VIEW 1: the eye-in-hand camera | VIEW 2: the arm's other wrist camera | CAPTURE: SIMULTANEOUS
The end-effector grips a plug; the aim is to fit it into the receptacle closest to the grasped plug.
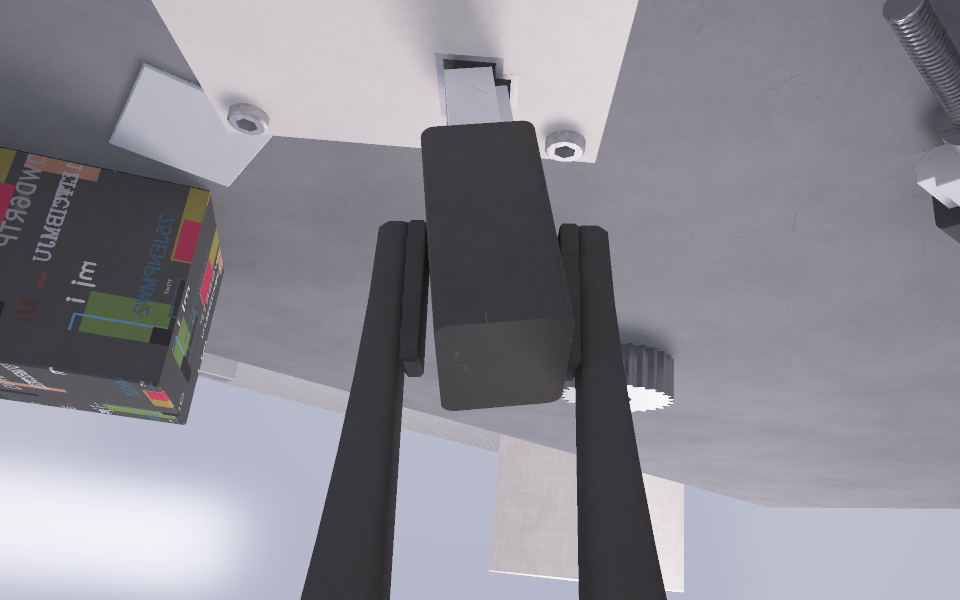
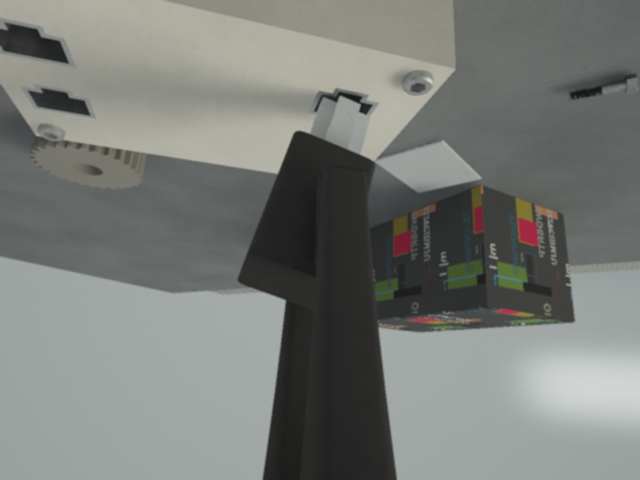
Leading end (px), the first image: [468, 100]
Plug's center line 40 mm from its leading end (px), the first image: [498, 331]
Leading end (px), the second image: [342, 116]
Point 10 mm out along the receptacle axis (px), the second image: [341, 146]
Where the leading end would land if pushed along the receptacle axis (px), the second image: [342, 107]
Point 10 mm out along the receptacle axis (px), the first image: [462, 147]
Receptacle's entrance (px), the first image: [470, 88]

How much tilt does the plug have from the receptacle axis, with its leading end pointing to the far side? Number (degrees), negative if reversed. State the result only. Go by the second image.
15

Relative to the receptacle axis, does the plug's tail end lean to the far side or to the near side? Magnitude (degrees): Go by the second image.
Near side, 15°
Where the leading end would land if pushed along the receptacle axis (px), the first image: [470, 88]
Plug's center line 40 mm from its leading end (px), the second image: [295, 262]
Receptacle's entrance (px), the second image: [342, 107]
